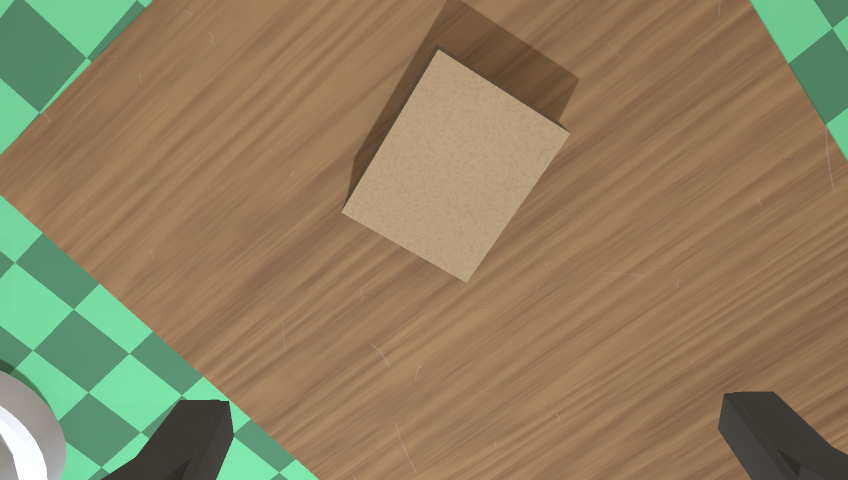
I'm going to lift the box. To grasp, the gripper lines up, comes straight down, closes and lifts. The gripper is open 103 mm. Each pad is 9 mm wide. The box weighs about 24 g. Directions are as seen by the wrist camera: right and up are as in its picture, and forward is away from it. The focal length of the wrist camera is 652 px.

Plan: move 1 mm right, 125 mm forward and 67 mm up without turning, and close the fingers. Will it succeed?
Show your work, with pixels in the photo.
Open fingertips: [326, 167] and [582, 163]
Their height above the table: 7 mm
Way in: clear.
The fingers overlap it by 16 mm from their tips.
Width at the pads: 72 mm
Once gripped, the pads press on it about 25° from head-on.
Weight: about 24 g
Center of mass: [452, 166], 2 mm horizontally from the middle of where it's gripped
The pads can hold that.
Answer: Yes

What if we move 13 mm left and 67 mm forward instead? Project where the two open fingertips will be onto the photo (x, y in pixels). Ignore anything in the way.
[253, 359] and [582, 354]

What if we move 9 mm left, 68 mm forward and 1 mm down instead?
[267, 363] and [592, 358]
